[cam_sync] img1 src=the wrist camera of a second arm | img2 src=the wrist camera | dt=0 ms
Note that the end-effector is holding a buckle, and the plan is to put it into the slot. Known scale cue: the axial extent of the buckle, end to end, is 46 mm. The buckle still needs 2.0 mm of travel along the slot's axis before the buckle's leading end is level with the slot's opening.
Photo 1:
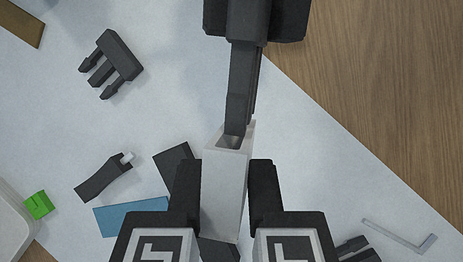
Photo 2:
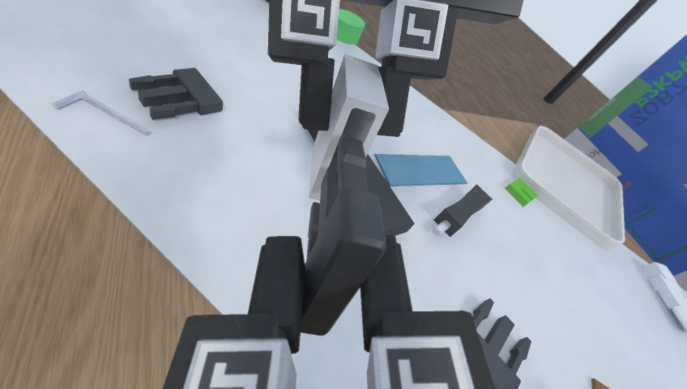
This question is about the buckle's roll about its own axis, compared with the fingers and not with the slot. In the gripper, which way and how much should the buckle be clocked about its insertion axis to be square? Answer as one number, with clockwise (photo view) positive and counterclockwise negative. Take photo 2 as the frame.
-20.3°
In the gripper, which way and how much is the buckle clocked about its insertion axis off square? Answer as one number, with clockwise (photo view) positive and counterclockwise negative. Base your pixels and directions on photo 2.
20.3°
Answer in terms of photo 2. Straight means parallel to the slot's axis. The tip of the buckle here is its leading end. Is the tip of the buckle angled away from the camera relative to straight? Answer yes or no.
yes
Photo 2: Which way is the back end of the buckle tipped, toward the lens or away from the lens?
Toward the lens
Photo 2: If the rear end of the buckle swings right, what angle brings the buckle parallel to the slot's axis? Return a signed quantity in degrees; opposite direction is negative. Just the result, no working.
+0.1
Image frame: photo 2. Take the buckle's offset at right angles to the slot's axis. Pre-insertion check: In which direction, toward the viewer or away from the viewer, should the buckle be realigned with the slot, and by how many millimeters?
Toward the viewer, 6.6 mm
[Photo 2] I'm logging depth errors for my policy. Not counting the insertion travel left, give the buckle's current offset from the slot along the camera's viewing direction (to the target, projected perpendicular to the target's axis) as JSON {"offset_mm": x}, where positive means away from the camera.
{"offset_mm": 6.6}
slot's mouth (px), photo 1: (235,130)
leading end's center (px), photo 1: (241,121)
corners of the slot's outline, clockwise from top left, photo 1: (233,118), (250,120), (239,150), (213,146)
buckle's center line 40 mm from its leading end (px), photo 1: (253,12)
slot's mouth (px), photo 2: (344,158)
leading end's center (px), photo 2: (334,177)
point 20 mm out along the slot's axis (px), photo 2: (345,200)
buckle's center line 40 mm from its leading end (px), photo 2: (333,274)
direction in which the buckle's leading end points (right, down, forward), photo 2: [-0.02, -0.65, 0.76]
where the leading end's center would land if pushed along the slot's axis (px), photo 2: (334,173)
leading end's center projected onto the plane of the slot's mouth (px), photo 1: (240,125)
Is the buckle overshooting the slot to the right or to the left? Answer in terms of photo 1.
right
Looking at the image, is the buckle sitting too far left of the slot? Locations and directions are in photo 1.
No
